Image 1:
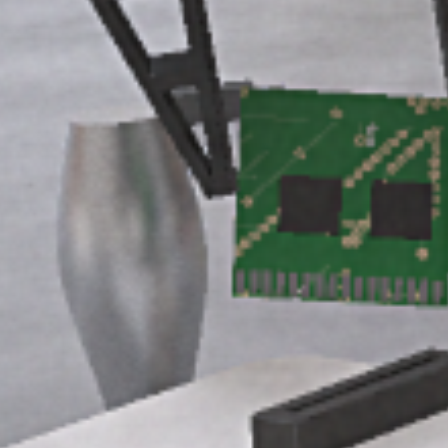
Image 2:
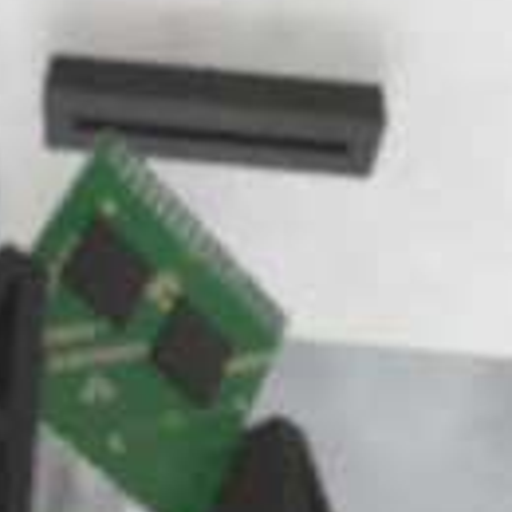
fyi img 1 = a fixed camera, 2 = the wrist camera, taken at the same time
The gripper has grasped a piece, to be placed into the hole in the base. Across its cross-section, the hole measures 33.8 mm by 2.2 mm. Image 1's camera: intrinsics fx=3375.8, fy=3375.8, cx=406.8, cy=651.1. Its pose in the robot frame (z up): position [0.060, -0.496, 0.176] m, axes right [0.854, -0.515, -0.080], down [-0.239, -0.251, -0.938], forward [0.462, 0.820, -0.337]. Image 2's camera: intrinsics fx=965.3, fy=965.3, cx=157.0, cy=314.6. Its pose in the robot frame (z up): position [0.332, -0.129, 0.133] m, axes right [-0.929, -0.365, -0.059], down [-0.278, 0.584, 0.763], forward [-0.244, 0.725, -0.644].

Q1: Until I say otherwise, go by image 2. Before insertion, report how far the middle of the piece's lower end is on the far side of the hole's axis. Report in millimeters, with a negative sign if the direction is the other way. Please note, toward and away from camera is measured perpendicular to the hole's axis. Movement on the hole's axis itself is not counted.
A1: +3.7
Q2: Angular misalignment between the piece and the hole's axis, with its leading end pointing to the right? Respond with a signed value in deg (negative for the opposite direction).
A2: +20
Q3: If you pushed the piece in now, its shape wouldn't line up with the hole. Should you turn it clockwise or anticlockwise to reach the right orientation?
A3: Turn it anticlockwise.
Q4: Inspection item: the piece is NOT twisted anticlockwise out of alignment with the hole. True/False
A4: True
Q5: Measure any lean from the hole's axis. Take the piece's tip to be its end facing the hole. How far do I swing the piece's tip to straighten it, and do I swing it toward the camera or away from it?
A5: 7°, away from the camera
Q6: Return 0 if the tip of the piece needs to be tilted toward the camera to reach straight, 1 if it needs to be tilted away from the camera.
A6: 1
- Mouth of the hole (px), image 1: (364, 383)
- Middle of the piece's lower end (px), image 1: (340, 302)
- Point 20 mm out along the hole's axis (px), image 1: (353, 256)
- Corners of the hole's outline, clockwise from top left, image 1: (283, 411), (431, 356), (442, 357), (294, 412)
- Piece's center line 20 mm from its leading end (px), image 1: (346, 171)
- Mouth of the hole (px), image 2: (211, 136)
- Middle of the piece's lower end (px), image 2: (203, 229)
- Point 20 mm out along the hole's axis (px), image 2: (207, 254)
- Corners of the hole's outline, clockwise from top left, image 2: (73, 116), (351, 142), (347, 156), (73, 130)
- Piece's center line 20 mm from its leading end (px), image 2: (132, 365)
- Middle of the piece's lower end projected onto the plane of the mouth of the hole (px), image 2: (206, 159)
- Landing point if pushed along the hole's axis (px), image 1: (347, 380)
